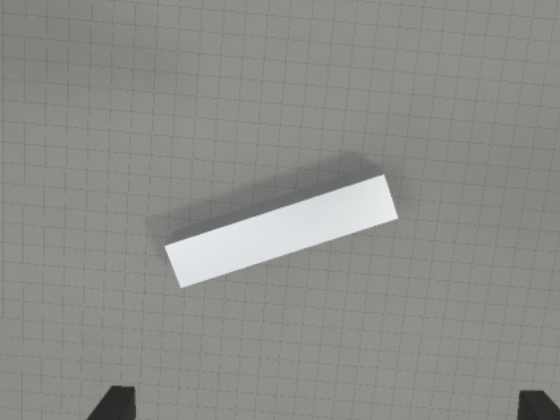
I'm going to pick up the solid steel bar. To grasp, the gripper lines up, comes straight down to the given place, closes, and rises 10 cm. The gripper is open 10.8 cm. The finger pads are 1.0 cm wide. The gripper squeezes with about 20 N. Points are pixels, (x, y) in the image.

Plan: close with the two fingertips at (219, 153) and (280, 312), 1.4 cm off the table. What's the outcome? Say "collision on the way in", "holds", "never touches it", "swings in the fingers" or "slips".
holds
